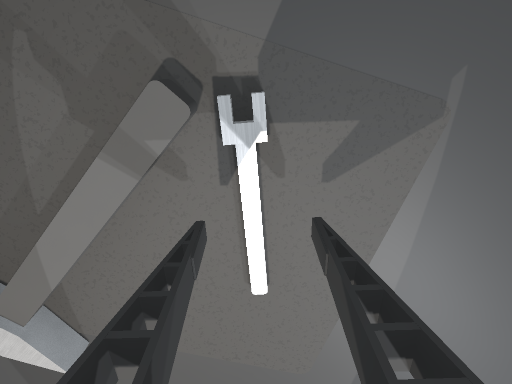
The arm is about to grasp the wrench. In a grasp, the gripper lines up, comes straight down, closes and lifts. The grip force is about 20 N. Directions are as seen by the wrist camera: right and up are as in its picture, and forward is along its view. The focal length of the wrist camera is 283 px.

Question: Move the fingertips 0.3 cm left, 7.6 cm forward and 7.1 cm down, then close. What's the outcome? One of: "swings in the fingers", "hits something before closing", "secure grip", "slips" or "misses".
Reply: misses

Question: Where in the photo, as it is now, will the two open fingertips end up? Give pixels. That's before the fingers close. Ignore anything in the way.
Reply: (217, 301) and (290, 299)

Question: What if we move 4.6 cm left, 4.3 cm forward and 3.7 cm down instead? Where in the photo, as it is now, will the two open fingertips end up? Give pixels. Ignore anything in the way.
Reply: (154, 272) and (238, 269)

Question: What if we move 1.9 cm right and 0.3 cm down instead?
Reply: (239, 234) and (344, 231)

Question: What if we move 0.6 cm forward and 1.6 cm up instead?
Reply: (207, 203) and (309, 199)
